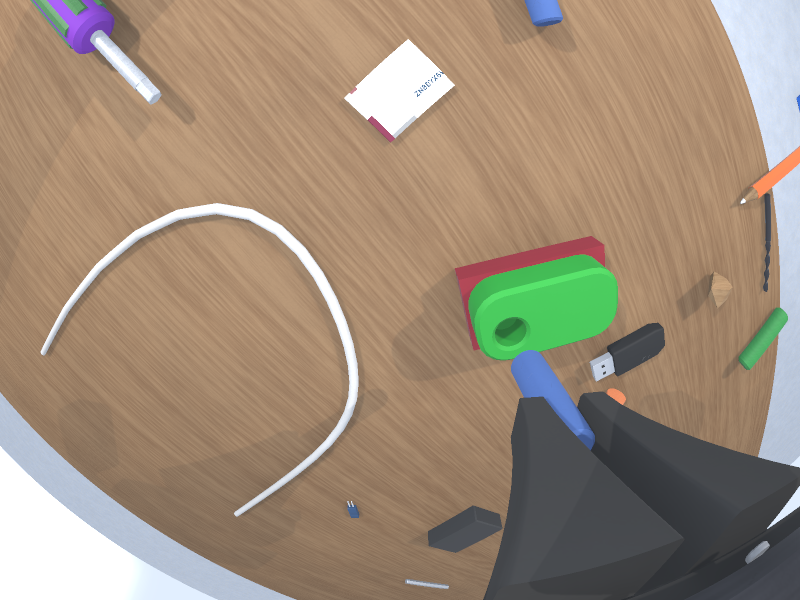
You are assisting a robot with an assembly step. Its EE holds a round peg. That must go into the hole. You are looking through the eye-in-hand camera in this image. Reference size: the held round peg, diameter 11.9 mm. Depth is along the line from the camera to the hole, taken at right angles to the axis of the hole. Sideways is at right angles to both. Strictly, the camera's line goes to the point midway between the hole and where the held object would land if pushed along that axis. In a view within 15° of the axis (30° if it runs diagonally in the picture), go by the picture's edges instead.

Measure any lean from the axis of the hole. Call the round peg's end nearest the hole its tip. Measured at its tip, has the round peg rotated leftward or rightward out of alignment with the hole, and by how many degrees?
Leftward, 4°

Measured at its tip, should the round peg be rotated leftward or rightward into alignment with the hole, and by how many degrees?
Rightward, 4°

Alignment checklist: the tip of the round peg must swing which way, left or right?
right

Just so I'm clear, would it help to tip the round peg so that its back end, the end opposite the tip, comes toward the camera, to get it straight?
No

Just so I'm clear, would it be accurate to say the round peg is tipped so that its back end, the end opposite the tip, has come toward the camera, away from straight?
Yes

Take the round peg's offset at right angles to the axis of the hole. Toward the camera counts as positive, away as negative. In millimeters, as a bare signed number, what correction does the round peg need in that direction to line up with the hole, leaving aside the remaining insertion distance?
1.2
